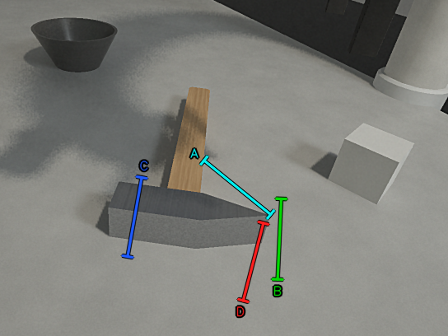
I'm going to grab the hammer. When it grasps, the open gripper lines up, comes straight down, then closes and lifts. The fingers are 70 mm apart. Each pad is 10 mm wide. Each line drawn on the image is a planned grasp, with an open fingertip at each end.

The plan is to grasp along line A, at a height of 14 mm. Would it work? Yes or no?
No
